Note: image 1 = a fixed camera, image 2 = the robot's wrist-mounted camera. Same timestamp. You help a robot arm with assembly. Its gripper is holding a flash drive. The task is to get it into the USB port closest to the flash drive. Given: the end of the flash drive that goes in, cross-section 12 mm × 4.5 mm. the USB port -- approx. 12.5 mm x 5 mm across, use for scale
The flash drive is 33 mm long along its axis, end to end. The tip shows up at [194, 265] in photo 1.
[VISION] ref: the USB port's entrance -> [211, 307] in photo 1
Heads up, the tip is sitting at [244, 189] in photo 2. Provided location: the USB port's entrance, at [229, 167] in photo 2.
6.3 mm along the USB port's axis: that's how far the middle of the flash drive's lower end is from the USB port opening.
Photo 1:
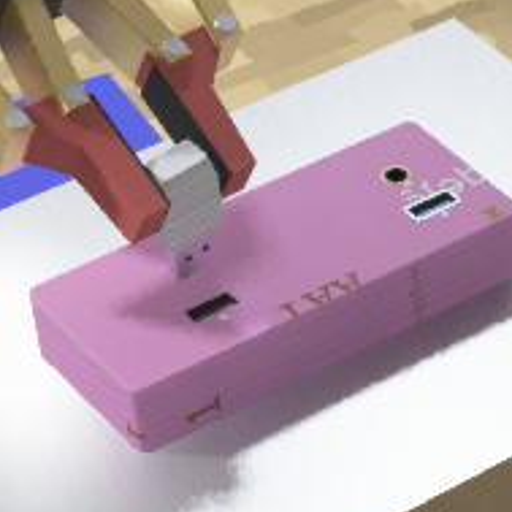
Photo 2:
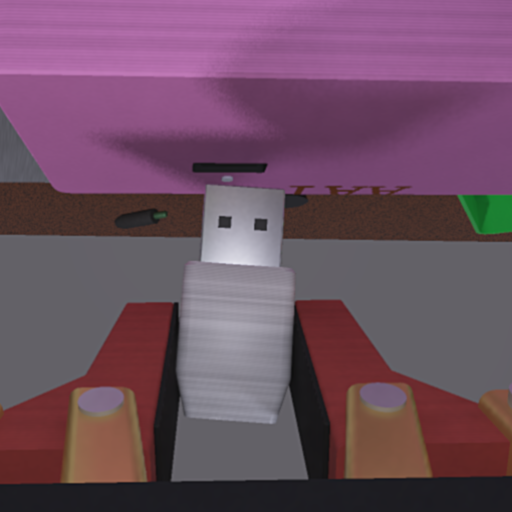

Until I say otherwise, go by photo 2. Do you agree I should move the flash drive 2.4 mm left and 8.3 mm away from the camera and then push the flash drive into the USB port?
Not yet. Swing the flash drive's back end 5° right and 4° towards the camera, pivoting on its tip. Roll it 4° clockwise, as seen from its back end. Then make that move, and push it straight in.
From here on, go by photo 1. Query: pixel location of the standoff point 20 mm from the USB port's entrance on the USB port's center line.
[203, 239]
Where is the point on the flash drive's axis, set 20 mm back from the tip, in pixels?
[183, 203]
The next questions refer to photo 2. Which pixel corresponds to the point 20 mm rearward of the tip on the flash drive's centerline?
[236, 322]
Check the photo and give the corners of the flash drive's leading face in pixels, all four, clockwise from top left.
[205, 182], [285, 188], [282, 194], [205, 189]
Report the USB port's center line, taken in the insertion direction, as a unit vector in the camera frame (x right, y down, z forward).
[-0.01, -0.97, 0.26]
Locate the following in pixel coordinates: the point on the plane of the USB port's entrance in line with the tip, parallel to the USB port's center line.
[243, 150]
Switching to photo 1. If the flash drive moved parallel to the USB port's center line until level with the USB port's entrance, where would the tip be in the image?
[197, 286]
